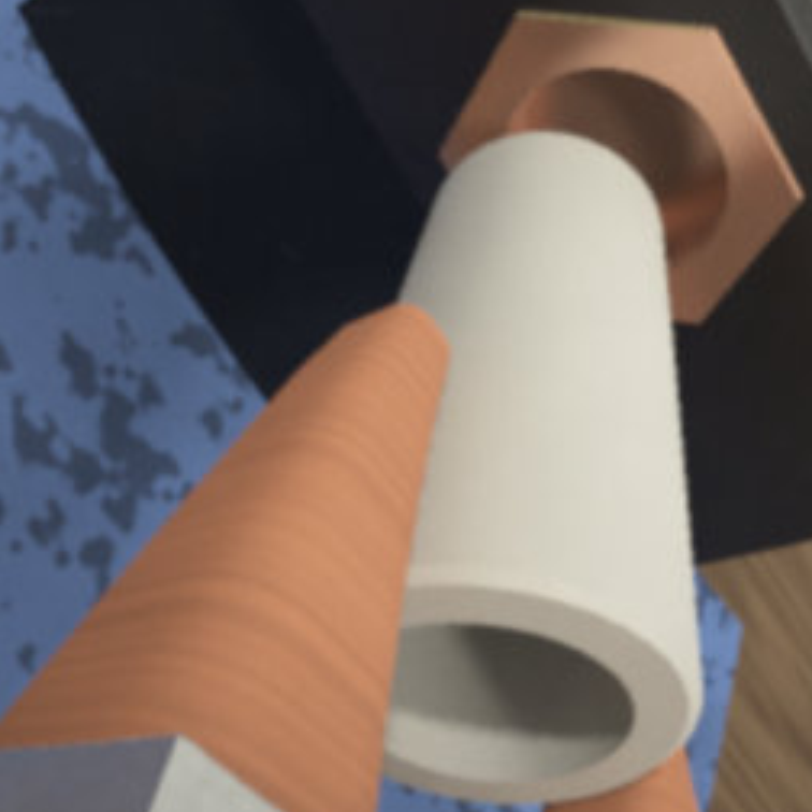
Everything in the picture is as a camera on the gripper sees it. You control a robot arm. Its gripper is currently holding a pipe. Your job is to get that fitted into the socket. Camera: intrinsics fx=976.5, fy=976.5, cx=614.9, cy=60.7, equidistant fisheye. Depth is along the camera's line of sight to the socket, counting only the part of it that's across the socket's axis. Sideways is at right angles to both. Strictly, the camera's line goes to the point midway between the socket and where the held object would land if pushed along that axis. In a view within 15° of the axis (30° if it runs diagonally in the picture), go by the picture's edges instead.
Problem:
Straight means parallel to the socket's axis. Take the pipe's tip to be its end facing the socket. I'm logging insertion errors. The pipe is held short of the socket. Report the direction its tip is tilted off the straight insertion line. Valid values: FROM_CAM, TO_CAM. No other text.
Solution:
FROM_CAM
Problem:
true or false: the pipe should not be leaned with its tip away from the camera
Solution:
true
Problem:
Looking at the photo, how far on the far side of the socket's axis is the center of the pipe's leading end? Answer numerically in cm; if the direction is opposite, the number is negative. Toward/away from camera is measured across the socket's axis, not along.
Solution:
0.86
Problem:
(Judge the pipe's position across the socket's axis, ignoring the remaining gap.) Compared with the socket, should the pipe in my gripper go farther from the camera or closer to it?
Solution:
It should go closer to the camera.
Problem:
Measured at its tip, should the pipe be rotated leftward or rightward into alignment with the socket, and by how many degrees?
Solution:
Rightward, 11°
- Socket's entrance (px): [611, 178]
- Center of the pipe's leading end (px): [545, 239]
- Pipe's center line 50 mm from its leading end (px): [514, 477]
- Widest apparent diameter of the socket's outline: 234 px
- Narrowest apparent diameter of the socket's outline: 201 px
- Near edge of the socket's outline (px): [666, 86]
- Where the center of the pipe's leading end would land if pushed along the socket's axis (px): [565, 208]
